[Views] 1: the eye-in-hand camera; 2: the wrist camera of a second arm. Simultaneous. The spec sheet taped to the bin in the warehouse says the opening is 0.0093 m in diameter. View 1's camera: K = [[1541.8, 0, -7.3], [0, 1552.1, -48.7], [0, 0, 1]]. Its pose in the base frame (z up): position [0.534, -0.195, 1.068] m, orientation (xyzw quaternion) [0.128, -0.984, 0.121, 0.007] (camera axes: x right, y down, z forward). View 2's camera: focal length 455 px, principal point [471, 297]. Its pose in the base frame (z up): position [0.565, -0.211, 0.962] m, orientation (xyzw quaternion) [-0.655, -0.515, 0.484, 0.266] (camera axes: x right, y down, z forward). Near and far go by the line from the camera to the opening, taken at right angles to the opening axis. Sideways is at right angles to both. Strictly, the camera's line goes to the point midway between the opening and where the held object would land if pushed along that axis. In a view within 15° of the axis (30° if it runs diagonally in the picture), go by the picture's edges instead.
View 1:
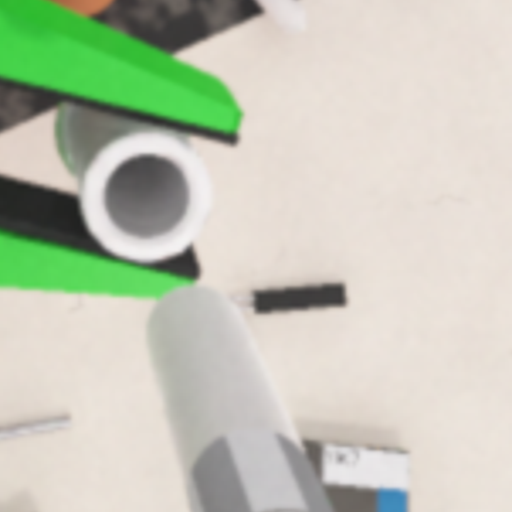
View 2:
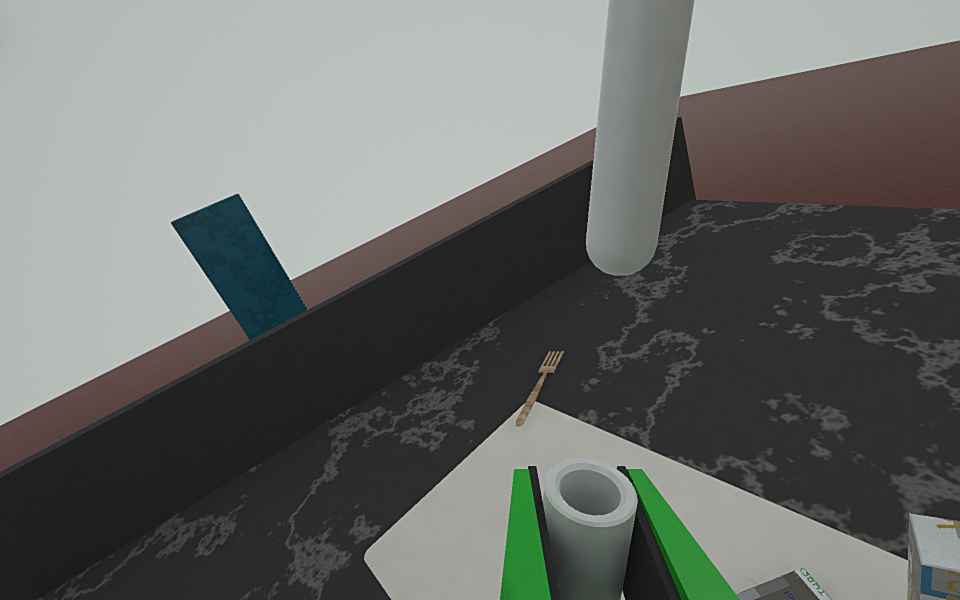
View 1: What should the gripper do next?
It's lined up and straight, so push it straight in.
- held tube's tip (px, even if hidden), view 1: [189, 318]
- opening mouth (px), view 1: [147, 198]
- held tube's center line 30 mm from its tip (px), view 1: [251, 490]
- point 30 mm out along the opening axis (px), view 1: [184, 298]
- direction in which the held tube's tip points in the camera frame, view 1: [-0.01, -0.13, 0.99]
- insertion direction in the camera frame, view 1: [-0.01, -0.13, 0.99]
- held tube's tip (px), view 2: [616, 273]
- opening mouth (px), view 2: [590, 487]
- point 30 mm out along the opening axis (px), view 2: [611, 307]
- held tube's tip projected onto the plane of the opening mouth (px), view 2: [590, 488]
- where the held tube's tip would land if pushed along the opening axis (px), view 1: [145, 198]
